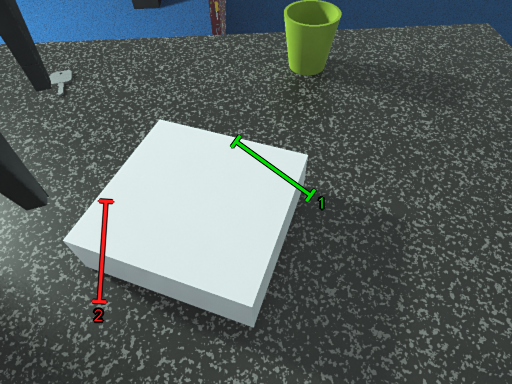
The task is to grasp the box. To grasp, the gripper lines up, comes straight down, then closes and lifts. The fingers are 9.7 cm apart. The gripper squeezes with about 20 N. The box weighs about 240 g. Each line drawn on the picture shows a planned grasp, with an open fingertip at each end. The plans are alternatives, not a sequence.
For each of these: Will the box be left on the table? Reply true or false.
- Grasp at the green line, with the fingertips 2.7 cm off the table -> true
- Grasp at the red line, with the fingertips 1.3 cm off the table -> true
